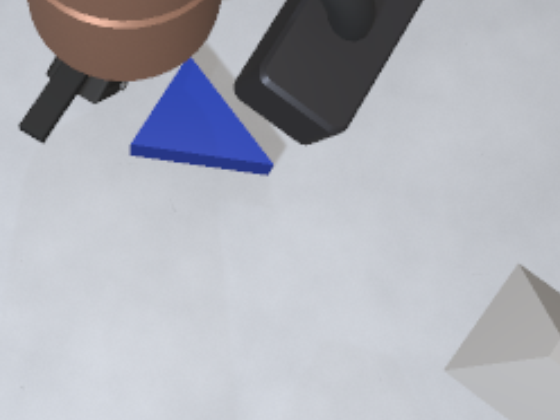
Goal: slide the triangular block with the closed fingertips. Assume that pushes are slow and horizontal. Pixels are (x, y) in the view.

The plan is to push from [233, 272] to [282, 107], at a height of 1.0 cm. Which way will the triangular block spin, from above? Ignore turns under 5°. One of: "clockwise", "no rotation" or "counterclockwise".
counterclockwise
